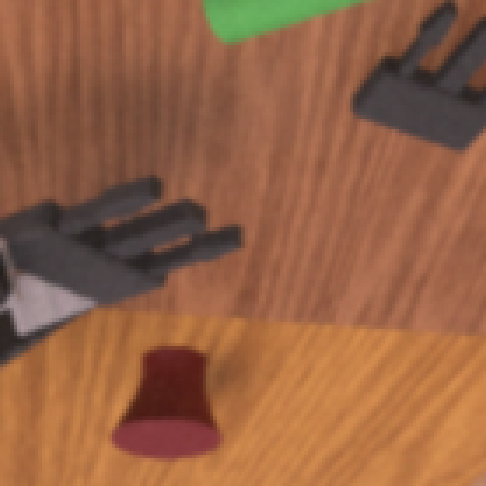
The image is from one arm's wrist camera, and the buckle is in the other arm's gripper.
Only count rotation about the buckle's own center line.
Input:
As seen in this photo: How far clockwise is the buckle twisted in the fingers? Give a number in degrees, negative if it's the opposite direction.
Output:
26

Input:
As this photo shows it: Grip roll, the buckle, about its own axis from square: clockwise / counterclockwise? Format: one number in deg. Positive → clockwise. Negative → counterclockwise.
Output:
26

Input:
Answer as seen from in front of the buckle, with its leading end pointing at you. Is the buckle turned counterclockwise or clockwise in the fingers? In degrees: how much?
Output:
26° clockwise
